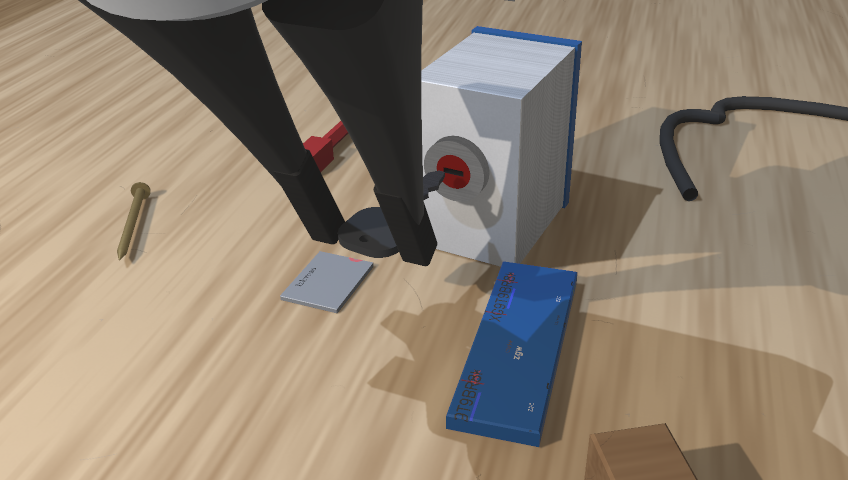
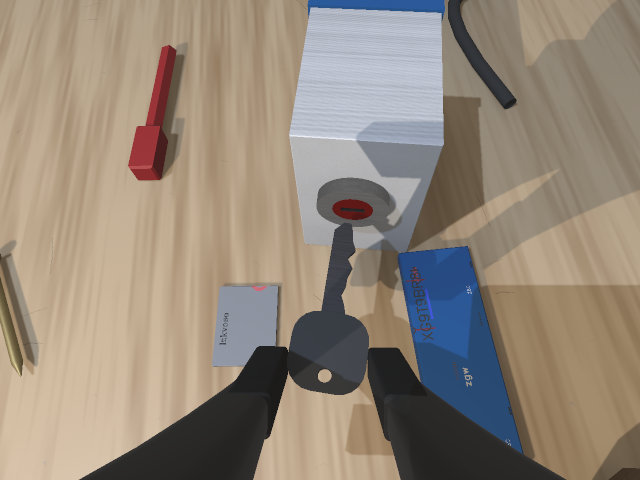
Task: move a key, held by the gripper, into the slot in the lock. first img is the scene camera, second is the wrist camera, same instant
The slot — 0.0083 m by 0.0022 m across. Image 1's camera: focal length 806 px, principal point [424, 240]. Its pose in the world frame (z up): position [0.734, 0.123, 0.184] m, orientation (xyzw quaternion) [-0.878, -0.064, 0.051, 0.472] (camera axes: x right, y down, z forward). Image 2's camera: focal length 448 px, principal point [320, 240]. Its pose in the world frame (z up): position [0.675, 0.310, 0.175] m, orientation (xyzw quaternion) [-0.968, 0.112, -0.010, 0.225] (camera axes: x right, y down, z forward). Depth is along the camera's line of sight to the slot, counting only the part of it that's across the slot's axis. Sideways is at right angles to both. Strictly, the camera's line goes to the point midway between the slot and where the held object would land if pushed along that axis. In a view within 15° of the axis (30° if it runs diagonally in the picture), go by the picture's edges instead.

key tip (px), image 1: [442, 173]
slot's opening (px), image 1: [453, 171]
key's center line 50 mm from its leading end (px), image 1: [363, 244]
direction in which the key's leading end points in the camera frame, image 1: [0.52, -0.51, 0.69]
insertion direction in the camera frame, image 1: [0.47, -0.50, 0.73]
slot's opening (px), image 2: [352, 209]
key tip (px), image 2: [347, 224]
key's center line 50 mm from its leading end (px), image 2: [323, 380]
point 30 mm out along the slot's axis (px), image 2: [345, 293]
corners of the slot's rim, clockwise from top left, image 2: [340, 207], [364, 209], [364, 212], [340, 210]
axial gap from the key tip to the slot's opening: 7.0 mm
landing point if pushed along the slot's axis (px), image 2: [349, 205]
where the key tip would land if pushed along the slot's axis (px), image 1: [450, 165]
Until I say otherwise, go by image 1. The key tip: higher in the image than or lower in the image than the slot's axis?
higher
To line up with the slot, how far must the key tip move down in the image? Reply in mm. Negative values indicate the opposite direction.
+2.5
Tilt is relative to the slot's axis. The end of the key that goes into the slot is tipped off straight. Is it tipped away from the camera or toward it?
toward
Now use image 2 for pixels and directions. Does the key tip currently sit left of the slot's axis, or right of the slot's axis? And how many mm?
left, 1.1 mm
